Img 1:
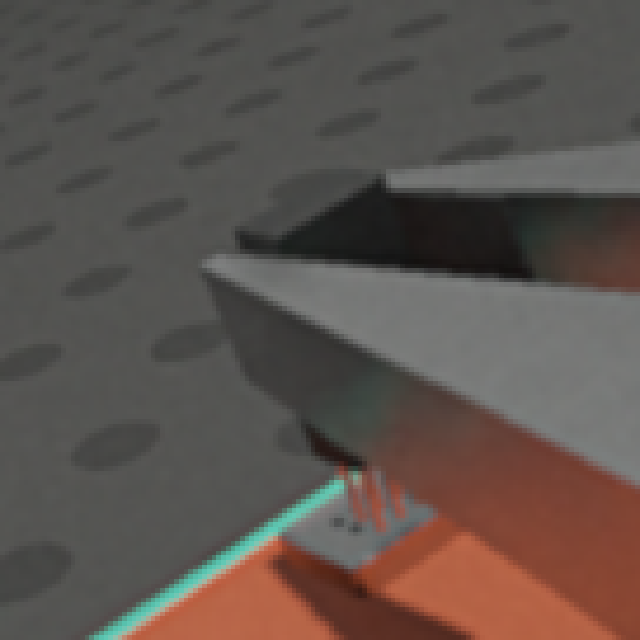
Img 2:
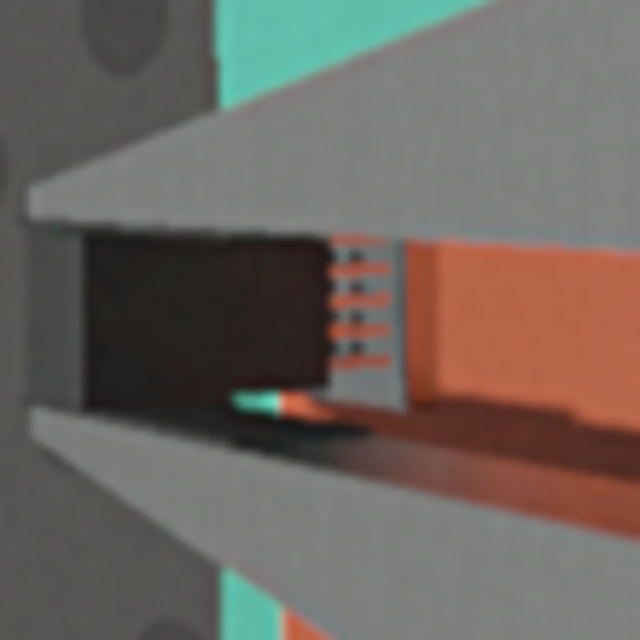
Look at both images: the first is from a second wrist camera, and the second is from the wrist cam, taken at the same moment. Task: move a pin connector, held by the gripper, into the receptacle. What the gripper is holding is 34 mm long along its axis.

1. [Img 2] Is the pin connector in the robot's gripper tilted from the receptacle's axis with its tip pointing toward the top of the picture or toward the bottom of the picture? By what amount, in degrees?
0°

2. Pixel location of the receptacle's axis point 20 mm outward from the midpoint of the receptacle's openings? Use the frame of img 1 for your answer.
(321, 331)

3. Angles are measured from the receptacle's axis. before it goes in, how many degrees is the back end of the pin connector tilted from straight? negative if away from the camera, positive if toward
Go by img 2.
+3°

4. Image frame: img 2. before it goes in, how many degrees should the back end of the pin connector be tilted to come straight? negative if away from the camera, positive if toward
-3°

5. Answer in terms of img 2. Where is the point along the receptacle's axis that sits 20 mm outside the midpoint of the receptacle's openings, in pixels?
(157, 299)

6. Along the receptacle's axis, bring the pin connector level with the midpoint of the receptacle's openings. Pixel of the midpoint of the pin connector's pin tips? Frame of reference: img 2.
(387, 296)

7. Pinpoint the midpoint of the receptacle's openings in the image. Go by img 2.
(344, 288)

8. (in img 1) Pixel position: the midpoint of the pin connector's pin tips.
(408, 500)

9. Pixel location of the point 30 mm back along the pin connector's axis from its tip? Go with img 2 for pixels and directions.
(90, 317)

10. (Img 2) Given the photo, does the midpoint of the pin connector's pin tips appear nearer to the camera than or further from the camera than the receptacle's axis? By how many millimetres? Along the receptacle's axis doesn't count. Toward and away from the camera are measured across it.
Nearer, 4 mm

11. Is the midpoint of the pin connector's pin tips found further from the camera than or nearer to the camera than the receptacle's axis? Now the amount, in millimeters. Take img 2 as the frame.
Nearer, 4 mm

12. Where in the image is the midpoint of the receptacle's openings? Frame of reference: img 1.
(384, 500)

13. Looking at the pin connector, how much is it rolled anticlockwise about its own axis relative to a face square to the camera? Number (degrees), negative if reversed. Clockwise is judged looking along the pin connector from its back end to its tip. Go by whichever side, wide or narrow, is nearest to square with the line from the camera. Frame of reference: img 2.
-8

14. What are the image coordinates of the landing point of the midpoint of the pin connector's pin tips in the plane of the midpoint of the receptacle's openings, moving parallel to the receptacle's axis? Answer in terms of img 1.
(414, 514)

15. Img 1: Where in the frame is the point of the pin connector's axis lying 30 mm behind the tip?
(319, 236)

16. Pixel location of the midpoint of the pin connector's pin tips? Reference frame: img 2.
(372, 297)

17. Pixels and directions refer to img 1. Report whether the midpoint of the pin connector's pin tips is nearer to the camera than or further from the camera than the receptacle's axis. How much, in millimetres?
Nearer, 4 mm

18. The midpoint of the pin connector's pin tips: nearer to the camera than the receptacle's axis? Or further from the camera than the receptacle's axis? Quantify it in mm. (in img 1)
Nearer, 4 mm
